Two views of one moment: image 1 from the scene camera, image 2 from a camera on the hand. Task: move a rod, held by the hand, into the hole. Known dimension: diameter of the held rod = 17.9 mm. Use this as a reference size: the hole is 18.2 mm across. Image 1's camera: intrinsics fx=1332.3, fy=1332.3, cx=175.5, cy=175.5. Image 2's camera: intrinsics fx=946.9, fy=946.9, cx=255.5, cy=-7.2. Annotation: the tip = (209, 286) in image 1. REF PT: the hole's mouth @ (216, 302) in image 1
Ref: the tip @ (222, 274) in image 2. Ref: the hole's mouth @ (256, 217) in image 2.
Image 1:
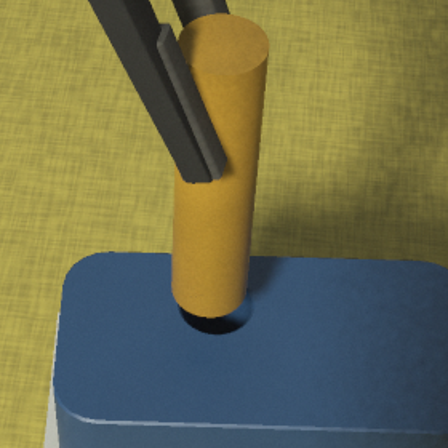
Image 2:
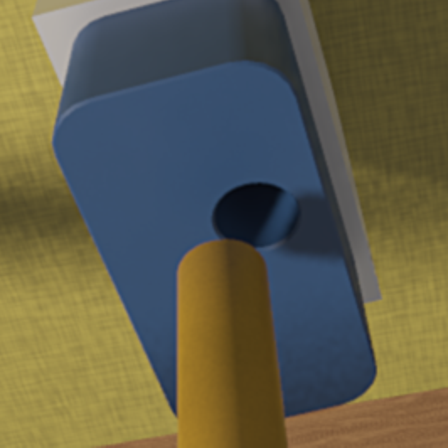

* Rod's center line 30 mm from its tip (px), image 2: (230, 400)
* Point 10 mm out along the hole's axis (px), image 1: (217, 278)
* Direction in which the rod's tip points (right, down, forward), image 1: [-0.02, 0.67, 0.74]
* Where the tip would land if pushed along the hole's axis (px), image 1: (207, 327)
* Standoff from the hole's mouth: 0.0165 m
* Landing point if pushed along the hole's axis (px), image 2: (220, 218)

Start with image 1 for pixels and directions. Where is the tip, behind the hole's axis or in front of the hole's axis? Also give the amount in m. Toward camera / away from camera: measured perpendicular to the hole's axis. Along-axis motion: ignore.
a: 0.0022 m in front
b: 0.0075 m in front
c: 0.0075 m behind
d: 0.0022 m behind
b

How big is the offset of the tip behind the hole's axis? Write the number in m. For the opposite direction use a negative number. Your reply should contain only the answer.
-0.0075

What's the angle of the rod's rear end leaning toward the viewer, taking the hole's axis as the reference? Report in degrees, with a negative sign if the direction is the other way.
-0.8

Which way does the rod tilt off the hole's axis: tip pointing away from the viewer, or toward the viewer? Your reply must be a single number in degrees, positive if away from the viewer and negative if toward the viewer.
-0.8

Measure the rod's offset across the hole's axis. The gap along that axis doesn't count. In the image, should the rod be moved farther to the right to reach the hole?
Yes

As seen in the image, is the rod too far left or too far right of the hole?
Too far left
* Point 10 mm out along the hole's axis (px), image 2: (259, 250)
